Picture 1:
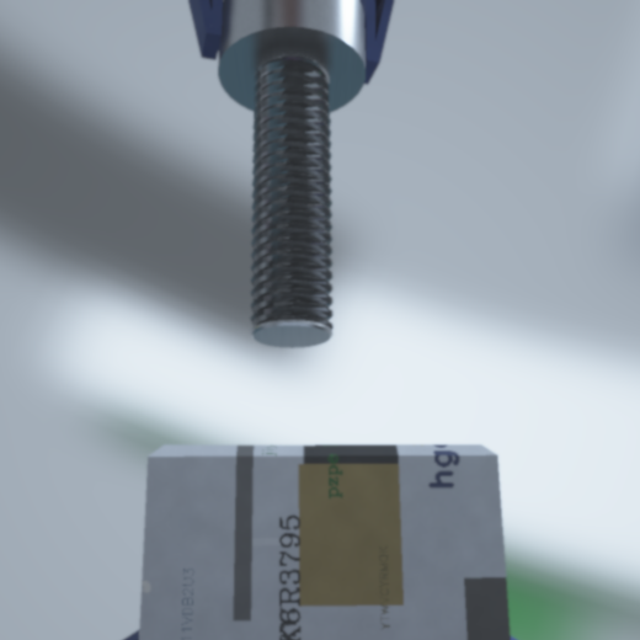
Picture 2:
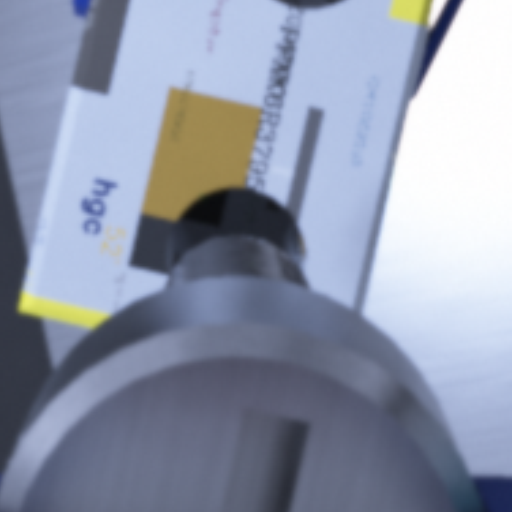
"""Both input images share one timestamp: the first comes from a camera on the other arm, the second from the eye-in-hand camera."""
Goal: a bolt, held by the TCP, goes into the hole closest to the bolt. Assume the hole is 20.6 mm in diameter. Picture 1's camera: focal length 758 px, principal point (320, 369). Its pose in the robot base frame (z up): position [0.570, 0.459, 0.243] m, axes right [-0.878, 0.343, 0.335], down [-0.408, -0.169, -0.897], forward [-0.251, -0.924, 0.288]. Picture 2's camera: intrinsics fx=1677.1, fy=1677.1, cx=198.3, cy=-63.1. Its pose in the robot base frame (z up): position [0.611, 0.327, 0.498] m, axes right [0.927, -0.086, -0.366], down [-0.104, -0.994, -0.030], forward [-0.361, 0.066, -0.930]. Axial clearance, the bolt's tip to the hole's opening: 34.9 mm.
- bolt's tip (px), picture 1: (292, 337)
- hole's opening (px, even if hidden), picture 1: (292, 487)
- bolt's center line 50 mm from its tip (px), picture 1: (292, 146)
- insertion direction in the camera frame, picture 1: [0.01, 0.97, -0.25]
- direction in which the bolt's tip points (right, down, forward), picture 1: [0.01, 0.97, -0.25]
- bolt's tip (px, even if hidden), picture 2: (236, 310)
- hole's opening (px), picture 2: (236, 256)
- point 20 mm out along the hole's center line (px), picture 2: (236, 285)
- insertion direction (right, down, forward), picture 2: [0.02, -0.01, 1.00]
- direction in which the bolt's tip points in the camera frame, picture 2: [0.02, -0.01, 1.00]
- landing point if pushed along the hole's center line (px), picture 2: (236, 256)
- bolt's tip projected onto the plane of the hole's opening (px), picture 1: (292, 487)
